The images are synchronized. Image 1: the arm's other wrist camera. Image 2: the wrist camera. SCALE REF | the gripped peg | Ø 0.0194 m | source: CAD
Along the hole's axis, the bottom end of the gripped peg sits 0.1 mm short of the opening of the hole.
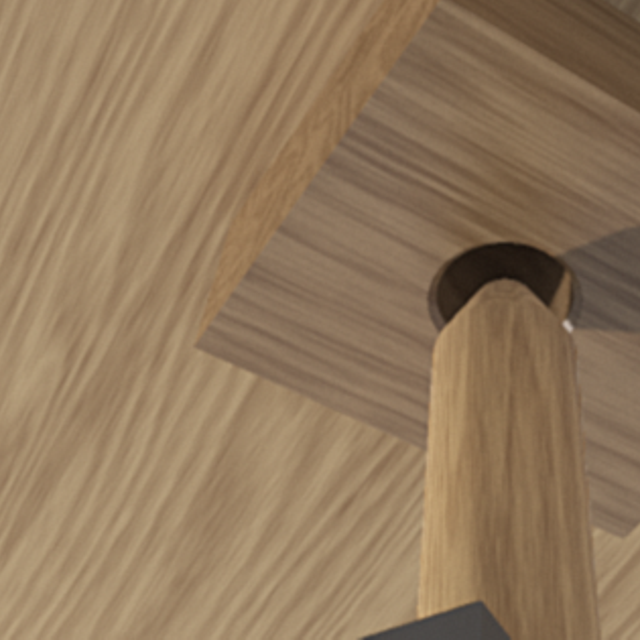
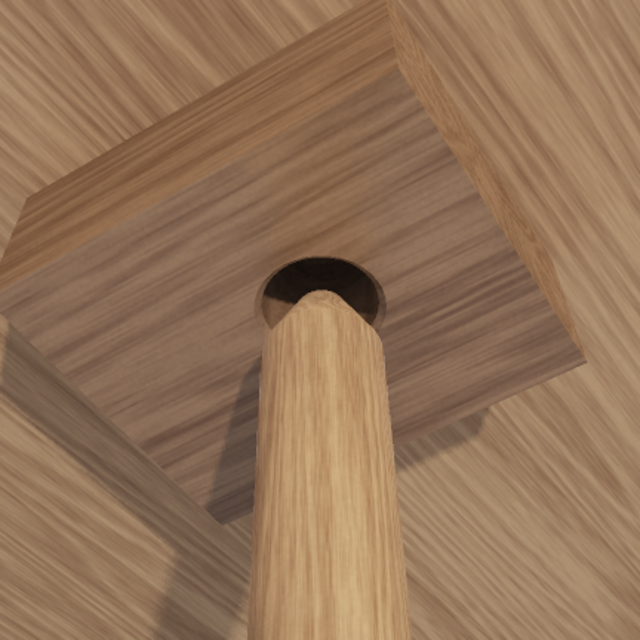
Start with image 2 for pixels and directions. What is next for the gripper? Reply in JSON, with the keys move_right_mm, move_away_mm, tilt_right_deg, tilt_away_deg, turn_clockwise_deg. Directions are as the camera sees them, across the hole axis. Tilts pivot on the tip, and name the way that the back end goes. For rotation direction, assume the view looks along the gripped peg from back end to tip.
{"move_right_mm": -0.2, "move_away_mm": 0.0, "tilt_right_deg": 0, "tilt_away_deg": 0, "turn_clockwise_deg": 0}
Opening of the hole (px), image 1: (505, 302)
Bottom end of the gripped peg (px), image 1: (504, 302)
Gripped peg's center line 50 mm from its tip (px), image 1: (508, 602)
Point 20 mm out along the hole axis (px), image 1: (506, 402)
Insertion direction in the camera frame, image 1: [-0.03, -0.54, 0.84]
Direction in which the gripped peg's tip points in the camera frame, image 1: [-0.03, -0.54, 0.84]
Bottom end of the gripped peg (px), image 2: (321, 309)
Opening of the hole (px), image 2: (320, 309)
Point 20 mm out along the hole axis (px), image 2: (322, 393)
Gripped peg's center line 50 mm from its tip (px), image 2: (327, 562)
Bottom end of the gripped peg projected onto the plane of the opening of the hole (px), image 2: (321, 309)
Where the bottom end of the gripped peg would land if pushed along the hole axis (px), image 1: (504, 301)
